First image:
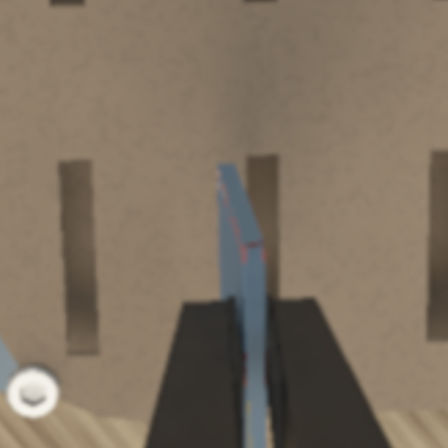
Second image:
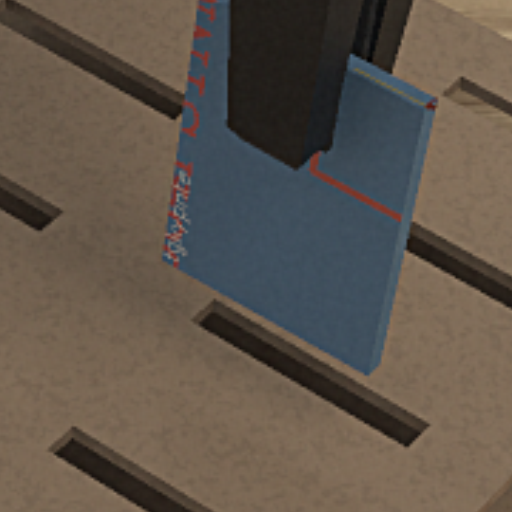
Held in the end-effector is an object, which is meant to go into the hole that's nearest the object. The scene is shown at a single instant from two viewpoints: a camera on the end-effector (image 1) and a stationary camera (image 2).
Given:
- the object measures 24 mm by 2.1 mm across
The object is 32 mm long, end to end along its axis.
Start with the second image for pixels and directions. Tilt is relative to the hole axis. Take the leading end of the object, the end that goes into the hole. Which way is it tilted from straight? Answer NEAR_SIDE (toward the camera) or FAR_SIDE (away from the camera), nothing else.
NEAR_SIDE

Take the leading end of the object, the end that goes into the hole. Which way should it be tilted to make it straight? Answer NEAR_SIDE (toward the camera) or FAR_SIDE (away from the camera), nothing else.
FAR_SIDE

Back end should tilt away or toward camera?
toward

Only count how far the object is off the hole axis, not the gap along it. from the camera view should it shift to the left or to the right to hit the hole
to the right

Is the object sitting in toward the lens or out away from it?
in

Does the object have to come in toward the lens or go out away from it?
out
